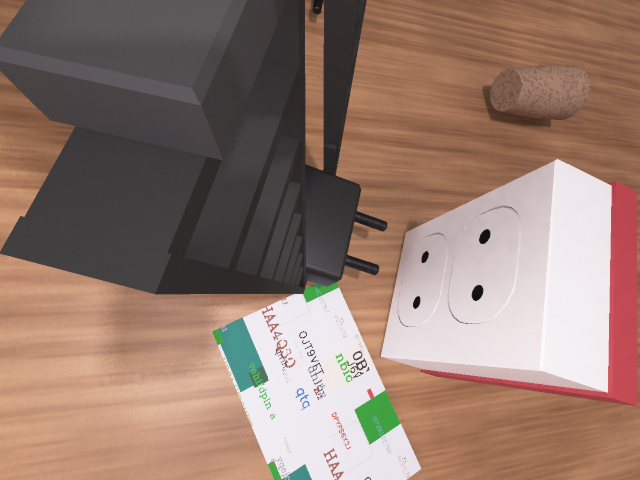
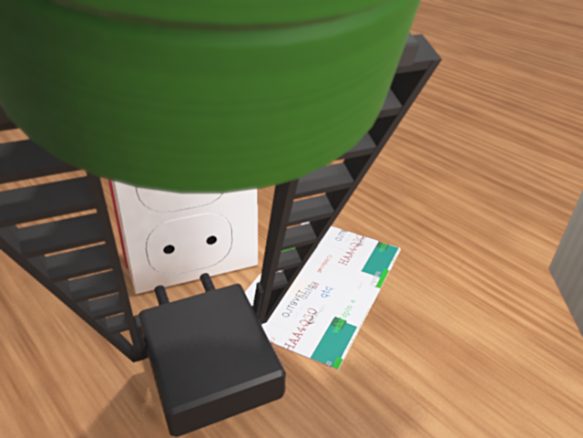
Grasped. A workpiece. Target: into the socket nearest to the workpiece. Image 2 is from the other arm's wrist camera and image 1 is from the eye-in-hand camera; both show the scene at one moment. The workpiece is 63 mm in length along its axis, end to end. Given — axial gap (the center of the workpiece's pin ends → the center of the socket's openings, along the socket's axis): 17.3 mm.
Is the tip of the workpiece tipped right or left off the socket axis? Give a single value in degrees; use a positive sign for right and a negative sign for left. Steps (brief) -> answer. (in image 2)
Tip at [182, 282]
50 mm back along its center line: [218, 375]
If it were straight, that would be at [215, 374]
The difference has a component of 2.7 px right
At about 2.97 px/mm, that's 2.7 / 2.97 = 0.9 mm
Its rear end leans asin(0.9 / 50) = 1° that way, so its tip points left
Answer: -1
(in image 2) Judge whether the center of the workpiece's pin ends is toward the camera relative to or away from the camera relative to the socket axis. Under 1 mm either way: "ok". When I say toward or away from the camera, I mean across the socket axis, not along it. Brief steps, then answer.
Image 2: tip at [182, 282], socket at [190, 244]
Image 1: tip at [381, 248], socket at [420, 279]
Let g be the gap along the axis, d the offset away from image 2's camera, and s the offset to the right in image 2
s ≈ -8.9 mm
In image 2 it looks 13.0 mm out along the axis: 0.63 g + 0.77 d + 0.02 s = 13.0
In image 1 it looks 18.5 mm out along the axis: 0.88 g + 0.42 d - 0.24 s = 18.5
Solving: g = 17.1 mm, d = 3.1 mm
Answer: away
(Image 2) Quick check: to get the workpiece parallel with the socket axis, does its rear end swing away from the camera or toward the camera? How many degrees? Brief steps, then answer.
Tip at [182, 282]
50 mm back along its center line: [218, 375]
If it were straight, that would be at [215, 374]
The difference has a component of 2.3 px away from the camera
At about 1.77 px/mm, that's 2.3 / 1.77 = 1.3 mm
Its rear end leans asin(1.3 / 50) = 1° that way, so its tip points toward the camera
Answer: toward, 1°
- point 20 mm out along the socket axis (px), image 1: [376, 263]
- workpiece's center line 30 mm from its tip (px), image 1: [312, 224]
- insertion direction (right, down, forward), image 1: [0.91, 0.33, 0.23]
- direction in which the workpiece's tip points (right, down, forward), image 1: [0.93, 0.31, 0.22]
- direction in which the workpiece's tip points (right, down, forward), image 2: [-0.41, -0.57, 0.71]
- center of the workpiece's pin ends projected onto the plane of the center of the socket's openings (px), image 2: [173, 256]
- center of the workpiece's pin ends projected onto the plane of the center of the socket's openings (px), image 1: [418, 262]
